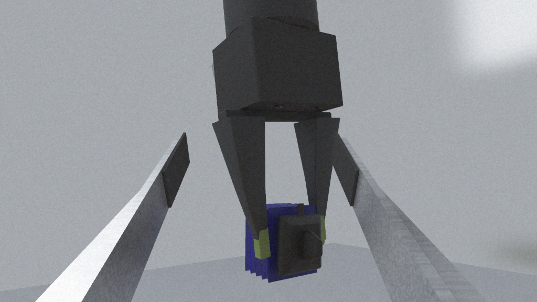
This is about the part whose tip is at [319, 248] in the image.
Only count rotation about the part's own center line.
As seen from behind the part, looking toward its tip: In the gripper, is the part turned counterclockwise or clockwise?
Counterclockwise
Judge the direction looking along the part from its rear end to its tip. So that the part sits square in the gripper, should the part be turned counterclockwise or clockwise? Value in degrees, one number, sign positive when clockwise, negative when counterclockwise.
7
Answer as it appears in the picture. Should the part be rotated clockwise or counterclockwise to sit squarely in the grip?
Counterclockwise
